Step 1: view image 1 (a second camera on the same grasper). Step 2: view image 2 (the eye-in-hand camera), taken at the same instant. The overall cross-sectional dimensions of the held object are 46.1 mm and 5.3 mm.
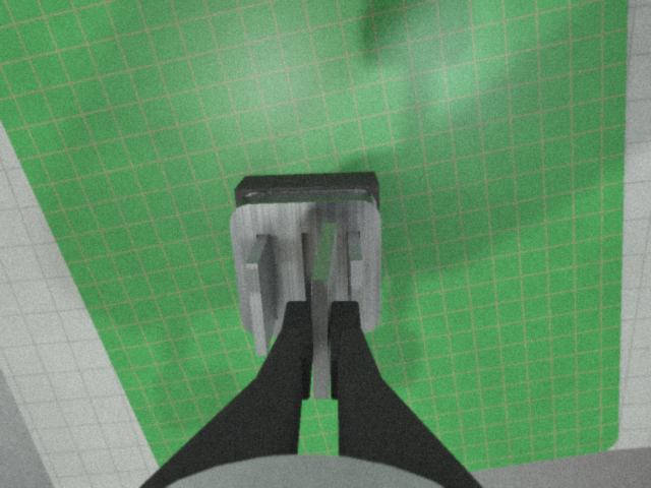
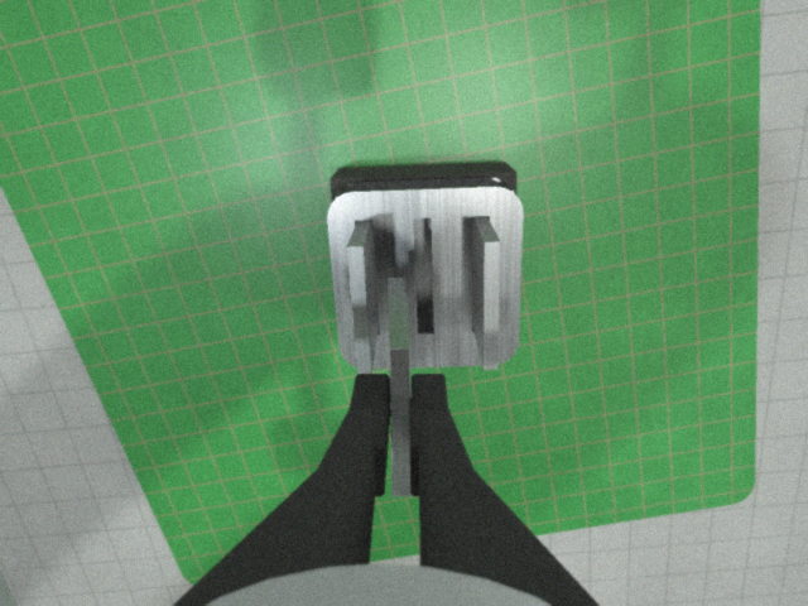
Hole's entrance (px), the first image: (310, 276)
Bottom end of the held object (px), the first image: (330, 272)
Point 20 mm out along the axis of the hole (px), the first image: (308, 295)
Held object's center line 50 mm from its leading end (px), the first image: (321, 334)
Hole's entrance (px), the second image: (424, 278)
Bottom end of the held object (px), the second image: (396, 338)
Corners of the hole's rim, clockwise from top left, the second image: (413, 218), (431, 217), (434, 333), (417, 334)
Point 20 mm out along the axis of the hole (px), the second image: (424, 296)
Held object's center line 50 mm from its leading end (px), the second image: (400, 416)
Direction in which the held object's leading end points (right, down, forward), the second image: [-0.05, -0.36, 0.93]
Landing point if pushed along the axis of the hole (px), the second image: (398, 312)
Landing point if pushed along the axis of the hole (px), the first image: (330, 250)
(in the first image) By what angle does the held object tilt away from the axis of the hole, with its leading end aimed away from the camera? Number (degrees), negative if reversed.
0
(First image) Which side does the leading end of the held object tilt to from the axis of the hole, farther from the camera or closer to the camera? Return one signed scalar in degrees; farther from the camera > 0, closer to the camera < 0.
0
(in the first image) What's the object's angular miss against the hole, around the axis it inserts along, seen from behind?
2 degrees clockwise
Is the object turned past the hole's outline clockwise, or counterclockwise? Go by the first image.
clockwise
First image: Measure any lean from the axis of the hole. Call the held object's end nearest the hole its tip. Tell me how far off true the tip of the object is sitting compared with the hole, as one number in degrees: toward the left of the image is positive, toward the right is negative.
-3°
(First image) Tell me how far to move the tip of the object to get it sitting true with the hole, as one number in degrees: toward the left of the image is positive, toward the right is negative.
3°
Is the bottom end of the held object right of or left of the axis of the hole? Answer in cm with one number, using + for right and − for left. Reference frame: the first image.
0.90
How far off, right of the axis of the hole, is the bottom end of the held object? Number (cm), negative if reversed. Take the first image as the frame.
0.90
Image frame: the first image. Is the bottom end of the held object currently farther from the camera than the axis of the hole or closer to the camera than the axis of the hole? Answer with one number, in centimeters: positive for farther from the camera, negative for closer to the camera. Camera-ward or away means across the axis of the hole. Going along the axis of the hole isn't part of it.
-1.49
